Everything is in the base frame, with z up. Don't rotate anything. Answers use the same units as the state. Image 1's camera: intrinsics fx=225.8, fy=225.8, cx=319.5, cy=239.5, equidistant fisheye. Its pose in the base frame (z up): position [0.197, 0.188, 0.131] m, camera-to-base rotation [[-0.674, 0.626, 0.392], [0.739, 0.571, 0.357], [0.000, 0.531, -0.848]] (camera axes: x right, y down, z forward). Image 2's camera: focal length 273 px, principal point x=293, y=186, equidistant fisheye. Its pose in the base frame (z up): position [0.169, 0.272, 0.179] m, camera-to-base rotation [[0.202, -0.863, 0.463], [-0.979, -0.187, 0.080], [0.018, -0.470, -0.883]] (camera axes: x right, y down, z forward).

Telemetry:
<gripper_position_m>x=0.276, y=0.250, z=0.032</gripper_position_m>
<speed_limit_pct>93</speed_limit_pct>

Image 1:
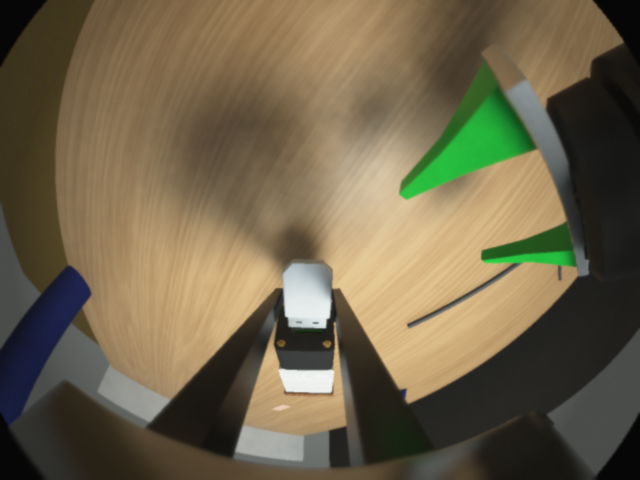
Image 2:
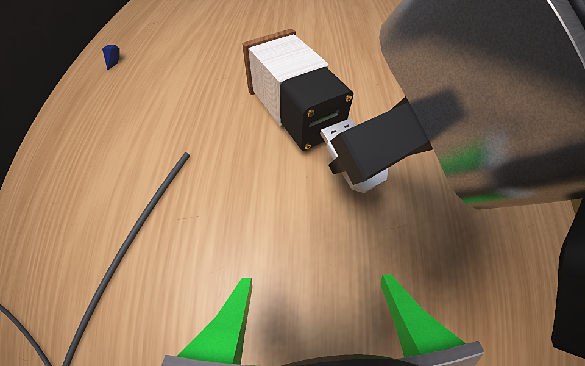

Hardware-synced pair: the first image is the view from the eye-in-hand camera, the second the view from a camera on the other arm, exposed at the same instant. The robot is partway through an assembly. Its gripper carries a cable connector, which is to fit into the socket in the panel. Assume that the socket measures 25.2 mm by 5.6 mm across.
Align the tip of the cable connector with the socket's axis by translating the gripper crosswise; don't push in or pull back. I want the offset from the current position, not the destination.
x=0.000, y=0.000, z=-0.004
